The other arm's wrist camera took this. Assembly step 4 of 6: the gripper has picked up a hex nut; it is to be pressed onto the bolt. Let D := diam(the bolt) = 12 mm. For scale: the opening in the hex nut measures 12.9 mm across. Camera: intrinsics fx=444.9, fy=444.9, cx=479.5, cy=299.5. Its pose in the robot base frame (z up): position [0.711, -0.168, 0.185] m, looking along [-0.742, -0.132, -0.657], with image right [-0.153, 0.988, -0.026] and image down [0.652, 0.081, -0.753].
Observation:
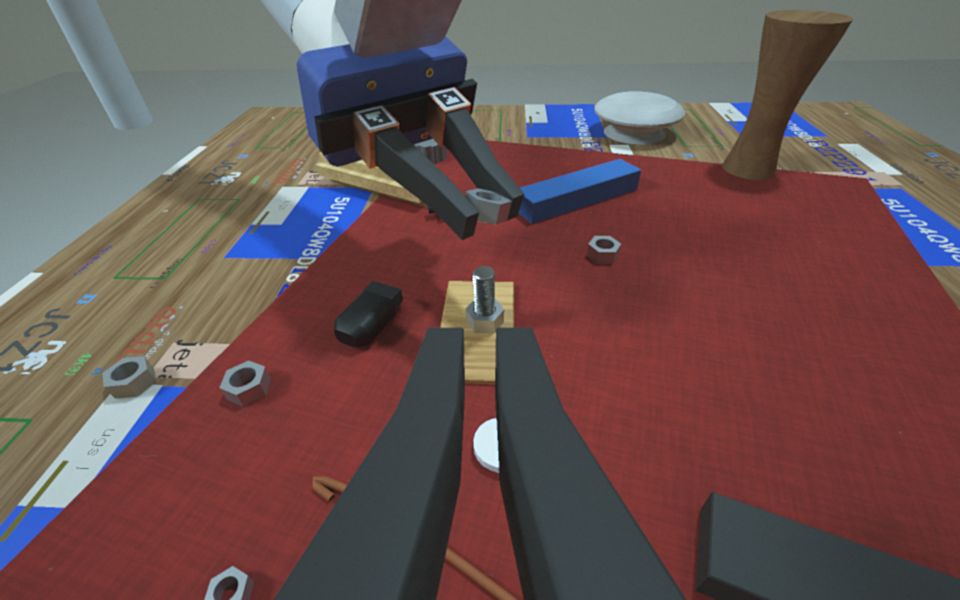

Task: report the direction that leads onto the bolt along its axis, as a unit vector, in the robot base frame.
[0.00, 0.00, -1.00]
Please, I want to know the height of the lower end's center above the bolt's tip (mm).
32.6
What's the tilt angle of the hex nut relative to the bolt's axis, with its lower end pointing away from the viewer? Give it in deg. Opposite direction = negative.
-12
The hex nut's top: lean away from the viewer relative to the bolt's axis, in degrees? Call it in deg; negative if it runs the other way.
12
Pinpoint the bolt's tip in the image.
(483, 272)
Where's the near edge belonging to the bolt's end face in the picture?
(483, 279)
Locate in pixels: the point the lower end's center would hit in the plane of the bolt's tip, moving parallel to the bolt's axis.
(485, 269)
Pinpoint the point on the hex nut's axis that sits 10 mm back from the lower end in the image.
(488, 196)
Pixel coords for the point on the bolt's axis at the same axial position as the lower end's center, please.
(482, 218)
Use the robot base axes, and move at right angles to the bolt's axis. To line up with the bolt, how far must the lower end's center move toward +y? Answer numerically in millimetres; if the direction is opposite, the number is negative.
-0.7
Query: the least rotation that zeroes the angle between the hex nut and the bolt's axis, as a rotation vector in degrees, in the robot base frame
[11, 14, 0]
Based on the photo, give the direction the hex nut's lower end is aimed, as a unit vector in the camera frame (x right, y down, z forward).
[-0.20, 0.86, 0.47]
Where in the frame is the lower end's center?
(484, 216)
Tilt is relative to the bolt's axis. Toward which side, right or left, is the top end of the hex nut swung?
right
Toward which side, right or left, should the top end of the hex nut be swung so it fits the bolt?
left
